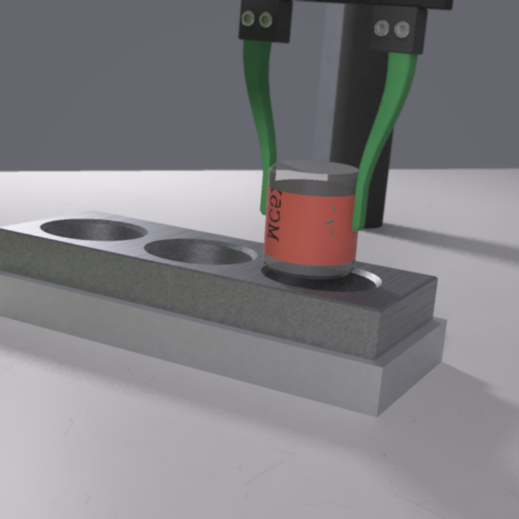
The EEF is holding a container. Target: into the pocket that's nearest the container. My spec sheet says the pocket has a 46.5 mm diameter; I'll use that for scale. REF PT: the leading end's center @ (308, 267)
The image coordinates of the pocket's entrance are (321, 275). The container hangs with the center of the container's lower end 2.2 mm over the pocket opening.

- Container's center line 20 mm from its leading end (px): (312, 221)
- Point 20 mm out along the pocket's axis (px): (326, 228)
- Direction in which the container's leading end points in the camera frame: [-0.06, 0.97, 0.25]
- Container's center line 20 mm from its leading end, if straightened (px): (313, 220)

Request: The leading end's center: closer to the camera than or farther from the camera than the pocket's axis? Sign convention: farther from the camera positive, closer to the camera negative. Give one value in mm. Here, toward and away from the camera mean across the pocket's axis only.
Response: 2

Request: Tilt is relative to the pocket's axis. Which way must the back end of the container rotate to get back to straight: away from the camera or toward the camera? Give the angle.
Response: Away from the camera, 2°

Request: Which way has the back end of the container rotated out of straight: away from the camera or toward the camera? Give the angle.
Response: Toward the camera, 2°
